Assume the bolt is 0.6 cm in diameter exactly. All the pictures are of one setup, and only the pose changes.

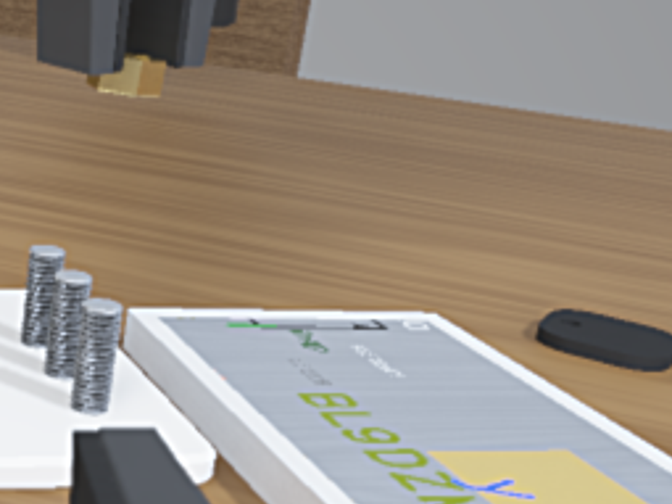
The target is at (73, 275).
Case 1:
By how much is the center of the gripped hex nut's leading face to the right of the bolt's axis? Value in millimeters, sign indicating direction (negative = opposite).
3.6
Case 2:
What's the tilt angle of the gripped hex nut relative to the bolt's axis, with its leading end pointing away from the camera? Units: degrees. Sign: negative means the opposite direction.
-2
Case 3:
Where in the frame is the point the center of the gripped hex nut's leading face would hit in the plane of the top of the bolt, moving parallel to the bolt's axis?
(98, 272)
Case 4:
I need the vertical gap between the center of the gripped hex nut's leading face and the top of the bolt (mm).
27.6 mm

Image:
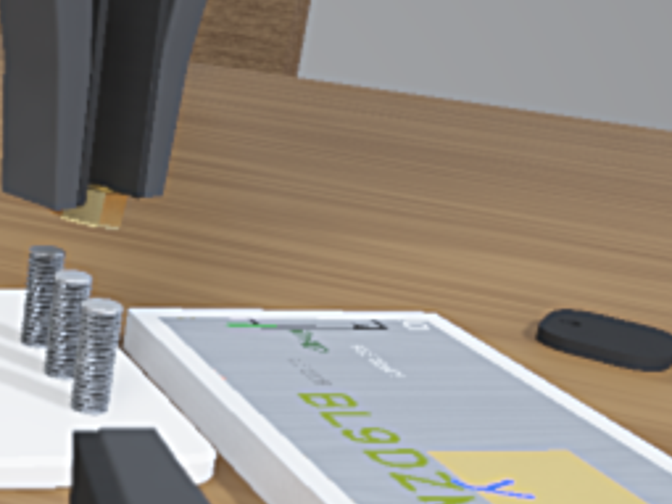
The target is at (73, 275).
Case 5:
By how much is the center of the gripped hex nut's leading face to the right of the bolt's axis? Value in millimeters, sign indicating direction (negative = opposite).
0.5
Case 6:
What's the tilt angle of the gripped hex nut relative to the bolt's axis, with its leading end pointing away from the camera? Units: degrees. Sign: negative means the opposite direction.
-7
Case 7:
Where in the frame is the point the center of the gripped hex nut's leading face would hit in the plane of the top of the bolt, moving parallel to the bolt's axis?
(76, 273)
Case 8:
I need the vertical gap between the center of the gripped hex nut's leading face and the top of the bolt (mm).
8.4 mm

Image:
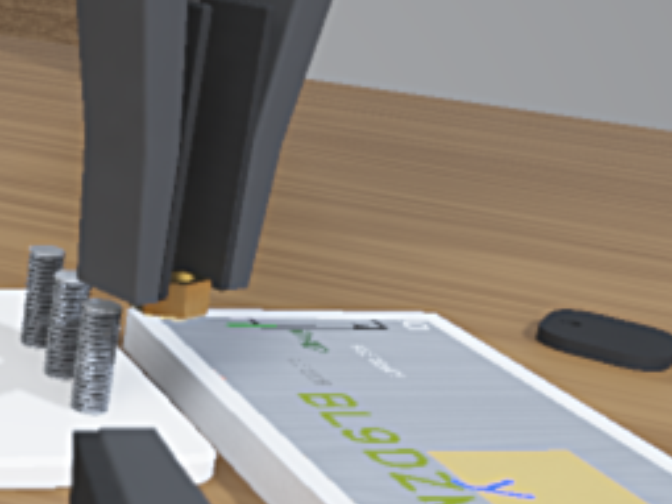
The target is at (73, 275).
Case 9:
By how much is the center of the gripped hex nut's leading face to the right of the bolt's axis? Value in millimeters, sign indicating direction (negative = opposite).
14.2
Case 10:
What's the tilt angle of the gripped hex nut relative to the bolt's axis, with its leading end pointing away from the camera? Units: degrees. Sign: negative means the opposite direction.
-4
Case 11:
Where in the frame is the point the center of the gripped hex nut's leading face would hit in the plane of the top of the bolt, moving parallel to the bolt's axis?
(167, 316)
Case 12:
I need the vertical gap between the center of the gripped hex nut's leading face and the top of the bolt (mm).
0.6 mm

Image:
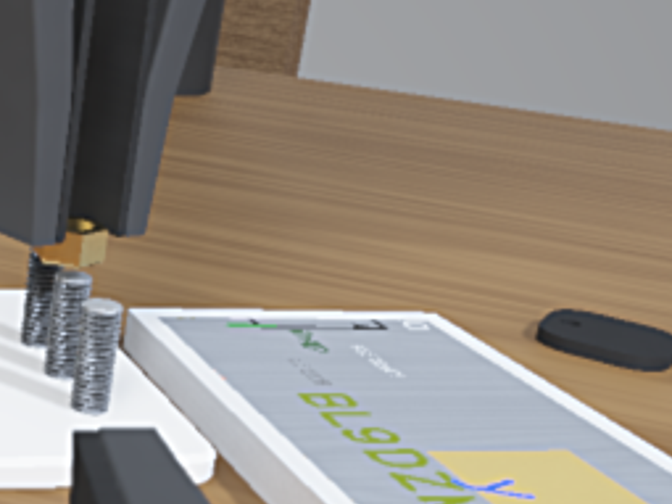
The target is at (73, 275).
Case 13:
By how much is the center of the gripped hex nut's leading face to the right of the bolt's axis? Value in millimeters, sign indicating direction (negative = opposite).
-1.3
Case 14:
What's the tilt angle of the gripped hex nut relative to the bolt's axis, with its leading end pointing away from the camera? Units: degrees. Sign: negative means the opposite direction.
1
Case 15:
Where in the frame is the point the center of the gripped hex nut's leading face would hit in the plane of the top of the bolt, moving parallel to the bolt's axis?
(65, 276)
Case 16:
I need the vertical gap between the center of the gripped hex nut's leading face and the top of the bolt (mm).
3.1 mm

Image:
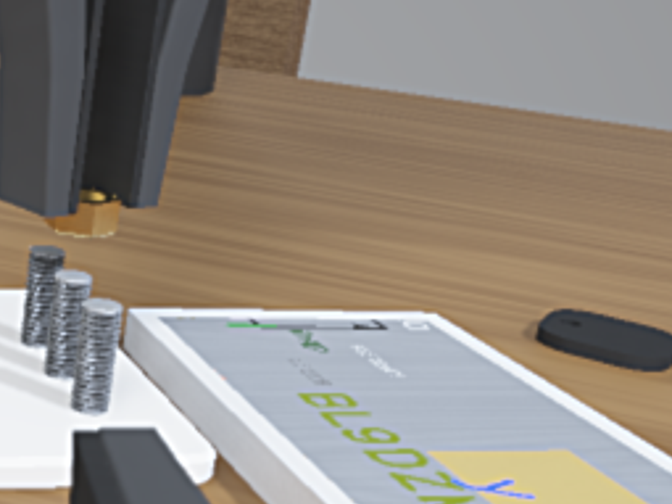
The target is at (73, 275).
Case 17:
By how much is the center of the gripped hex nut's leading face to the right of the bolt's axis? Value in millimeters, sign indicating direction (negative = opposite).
0.0
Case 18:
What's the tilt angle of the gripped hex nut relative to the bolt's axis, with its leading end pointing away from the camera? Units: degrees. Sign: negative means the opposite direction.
0
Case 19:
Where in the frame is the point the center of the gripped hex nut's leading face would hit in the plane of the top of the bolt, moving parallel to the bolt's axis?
(73, 275)
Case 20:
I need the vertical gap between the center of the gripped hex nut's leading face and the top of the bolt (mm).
7.3 mm

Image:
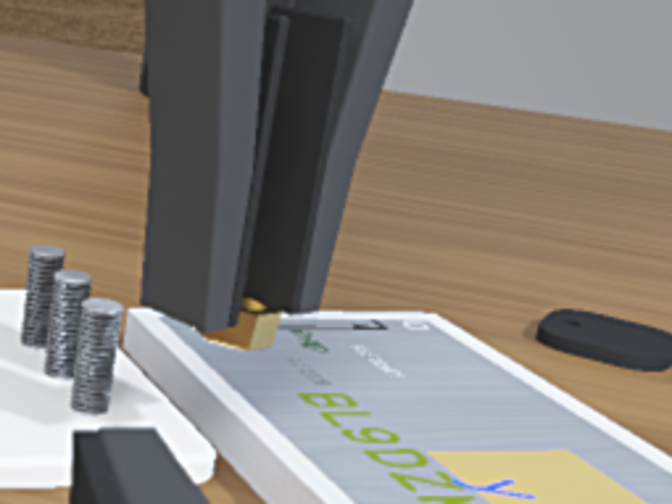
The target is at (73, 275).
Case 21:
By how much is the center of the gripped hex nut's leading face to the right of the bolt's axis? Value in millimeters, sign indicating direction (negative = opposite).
23.1
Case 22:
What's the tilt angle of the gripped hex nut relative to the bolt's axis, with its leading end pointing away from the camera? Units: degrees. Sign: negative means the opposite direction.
-3
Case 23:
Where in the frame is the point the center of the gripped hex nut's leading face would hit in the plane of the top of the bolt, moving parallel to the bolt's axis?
(229, 342)
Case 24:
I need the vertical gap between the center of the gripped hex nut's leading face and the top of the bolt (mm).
0.6 mm

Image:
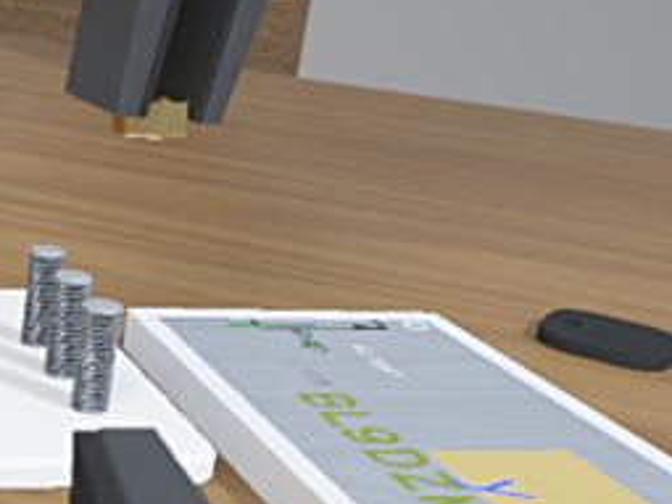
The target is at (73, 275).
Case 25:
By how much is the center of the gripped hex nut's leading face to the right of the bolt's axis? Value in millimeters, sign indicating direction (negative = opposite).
8.2
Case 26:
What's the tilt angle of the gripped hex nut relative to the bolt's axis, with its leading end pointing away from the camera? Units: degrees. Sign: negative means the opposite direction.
-4
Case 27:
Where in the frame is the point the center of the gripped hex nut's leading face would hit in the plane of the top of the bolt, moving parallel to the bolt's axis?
(128, 268)
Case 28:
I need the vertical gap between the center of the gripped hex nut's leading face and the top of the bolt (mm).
21.1 mm

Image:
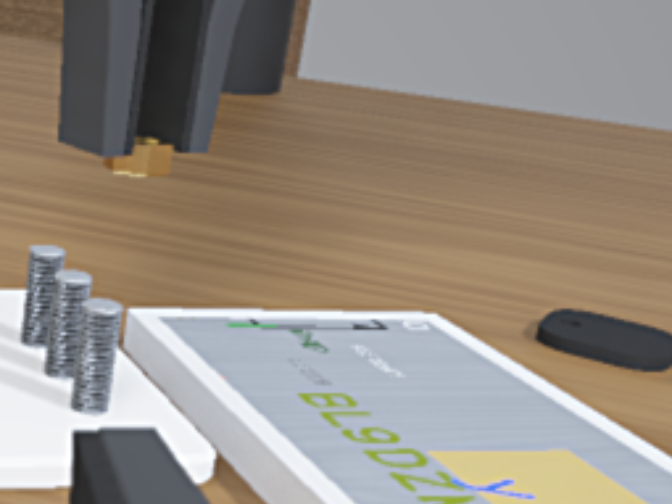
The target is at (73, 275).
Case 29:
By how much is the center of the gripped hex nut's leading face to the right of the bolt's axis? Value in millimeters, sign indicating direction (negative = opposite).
7.4
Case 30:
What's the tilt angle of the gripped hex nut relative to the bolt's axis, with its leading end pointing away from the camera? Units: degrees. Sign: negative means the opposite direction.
-3
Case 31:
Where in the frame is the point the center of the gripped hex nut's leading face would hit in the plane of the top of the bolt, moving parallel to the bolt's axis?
(125, 242)
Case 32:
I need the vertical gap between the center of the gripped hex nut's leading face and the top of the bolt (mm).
12.1 mm
